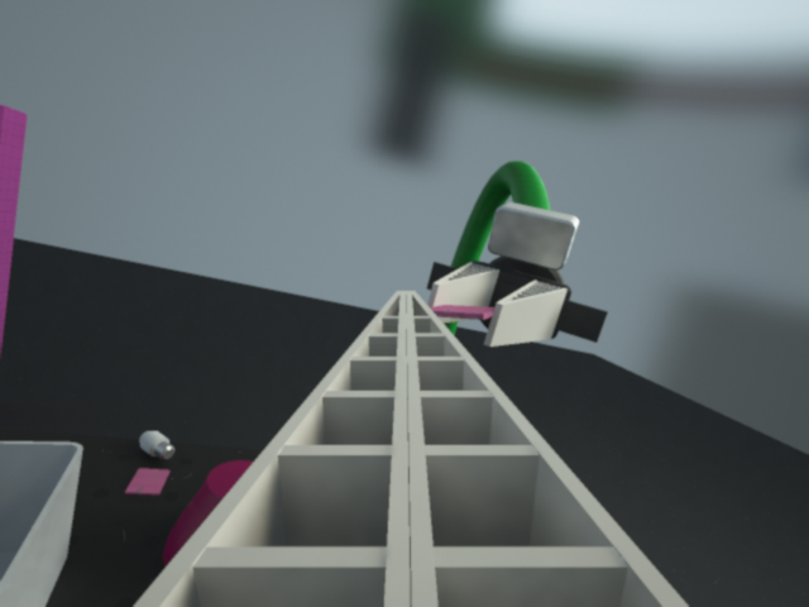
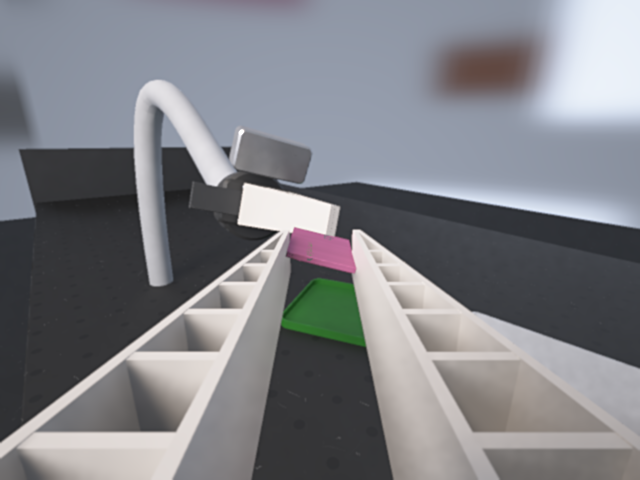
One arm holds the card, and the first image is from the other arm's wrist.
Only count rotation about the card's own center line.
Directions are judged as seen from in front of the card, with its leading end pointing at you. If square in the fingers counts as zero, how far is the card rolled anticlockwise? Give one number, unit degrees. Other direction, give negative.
14

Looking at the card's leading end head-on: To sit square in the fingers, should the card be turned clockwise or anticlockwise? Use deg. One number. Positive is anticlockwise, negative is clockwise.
-14
